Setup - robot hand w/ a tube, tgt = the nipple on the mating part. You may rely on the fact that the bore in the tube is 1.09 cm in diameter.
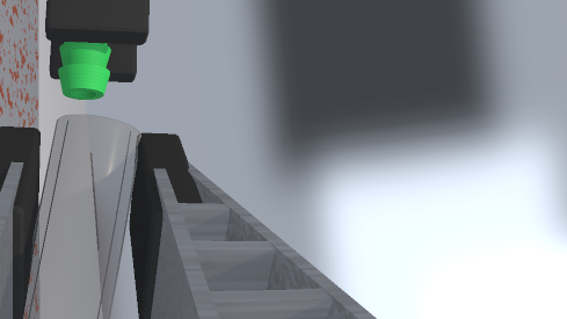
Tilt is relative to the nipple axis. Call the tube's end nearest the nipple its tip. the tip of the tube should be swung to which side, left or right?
left
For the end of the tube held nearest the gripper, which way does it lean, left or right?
left
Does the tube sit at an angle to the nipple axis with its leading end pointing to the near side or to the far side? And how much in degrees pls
Far side, 2 deg
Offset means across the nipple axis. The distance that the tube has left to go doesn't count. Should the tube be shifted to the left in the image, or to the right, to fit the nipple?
It should be shifted to the left.
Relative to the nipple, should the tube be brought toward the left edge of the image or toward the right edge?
It should be brought toward the left edge.
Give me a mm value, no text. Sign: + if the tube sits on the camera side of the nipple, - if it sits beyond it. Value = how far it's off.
17.4
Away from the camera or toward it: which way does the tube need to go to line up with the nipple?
away
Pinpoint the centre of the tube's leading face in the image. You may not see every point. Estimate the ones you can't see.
[99, 127]
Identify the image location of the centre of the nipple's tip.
[83, 94]
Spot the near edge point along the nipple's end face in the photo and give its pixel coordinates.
[83, 88]
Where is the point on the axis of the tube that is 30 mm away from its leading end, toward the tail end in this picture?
[65, 306]
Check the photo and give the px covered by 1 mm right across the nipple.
5.0
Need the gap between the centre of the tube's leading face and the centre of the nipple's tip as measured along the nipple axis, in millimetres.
10.9 mm
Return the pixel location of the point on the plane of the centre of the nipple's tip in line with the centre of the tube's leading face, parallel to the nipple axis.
[101, 66]
